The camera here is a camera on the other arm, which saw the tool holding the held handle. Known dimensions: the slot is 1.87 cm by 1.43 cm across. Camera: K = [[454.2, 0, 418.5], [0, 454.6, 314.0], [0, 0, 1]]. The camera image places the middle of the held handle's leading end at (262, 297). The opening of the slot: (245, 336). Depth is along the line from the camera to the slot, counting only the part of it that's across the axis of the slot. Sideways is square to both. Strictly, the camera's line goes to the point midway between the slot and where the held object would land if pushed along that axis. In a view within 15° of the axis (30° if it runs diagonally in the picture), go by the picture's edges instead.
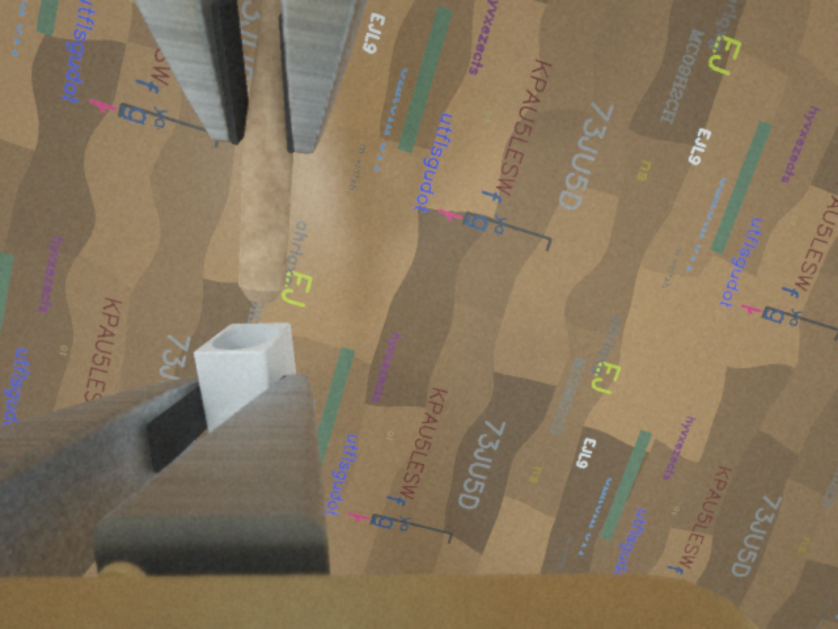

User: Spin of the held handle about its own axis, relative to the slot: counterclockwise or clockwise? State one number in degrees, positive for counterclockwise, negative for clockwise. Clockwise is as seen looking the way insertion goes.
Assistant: 17

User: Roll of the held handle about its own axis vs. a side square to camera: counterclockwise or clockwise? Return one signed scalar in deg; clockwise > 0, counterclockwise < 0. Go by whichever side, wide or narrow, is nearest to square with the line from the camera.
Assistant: 2

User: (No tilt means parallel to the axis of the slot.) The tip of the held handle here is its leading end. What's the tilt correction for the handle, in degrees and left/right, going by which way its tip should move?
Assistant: 9° right

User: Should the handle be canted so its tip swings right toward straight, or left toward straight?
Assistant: Right

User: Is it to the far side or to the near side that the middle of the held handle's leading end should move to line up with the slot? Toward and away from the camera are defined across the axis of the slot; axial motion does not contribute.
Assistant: Near side

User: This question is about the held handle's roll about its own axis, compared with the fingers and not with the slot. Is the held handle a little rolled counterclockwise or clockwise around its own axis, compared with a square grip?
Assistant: Counterclockwise
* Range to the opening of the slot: 12.5 cm
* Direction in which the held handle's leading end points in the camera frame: [-0.14, 0.95, 0.27]
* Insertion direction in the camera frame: [0.02, 0.95, 0.30]
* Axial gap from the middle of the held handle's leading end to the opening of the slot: 6.9 mm
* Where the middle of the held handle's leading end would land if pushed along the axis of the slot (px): (265, 321)
